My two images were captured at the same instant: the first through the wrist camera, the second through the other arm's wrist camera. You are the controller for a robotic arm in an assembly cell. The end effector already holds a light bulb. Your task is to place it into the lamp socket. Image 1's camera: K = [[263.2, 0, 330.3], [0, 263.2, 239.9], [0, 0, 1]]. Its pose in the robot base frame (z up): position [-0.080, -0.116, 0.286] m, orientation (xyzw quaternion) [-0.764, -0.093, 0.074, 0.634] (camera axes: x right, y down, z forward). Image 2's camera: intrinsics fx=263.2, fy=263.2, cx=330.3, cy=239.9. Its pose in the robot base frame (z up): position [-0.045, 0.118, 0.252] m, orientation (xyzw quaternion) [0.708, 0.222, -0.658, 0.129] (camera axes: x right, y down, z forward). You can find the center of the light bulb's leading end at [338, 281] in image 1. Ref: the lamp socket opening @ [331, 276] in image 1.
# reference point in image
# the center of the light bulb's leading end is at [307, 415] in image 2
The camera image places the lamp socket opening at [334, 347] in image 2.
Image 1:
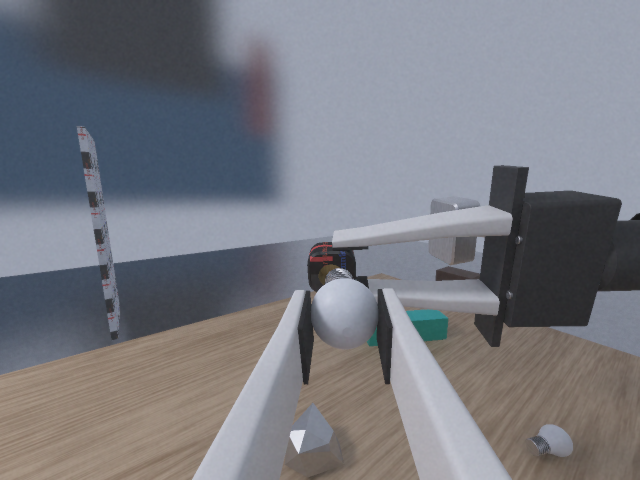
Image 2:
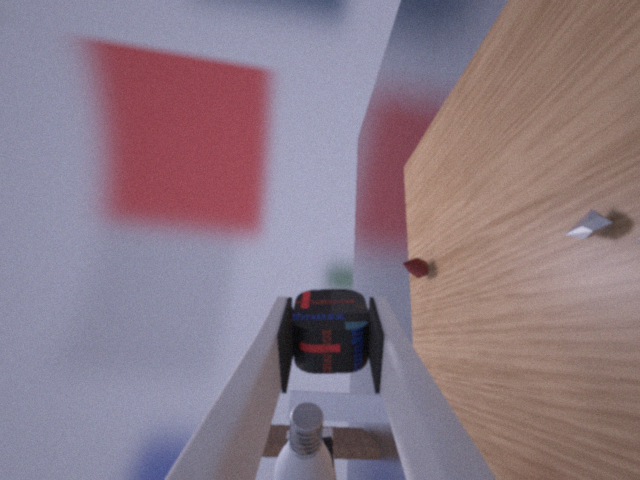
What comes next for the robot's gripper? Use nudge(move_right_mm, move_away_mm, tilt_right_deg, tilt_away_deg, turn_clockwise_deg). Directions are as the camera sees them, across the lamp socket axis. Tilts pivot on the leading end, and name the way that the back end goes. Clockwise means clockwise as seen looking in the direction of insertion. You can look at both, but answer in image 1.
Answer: nudge(-4.1, 11.5, -3, 4, 0)
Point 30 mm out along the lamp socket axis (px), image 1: [330, 303]
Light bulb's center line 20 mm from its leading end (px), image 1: [342, 300]
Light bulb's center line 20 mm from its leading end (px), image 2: [304, 453]
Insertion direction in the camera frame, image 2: [0.00, -0.96, -0.27]
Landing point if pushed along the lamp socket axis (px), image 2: [305, 355]
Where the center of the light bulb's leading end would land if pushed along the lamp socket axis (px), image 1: [337, 258]
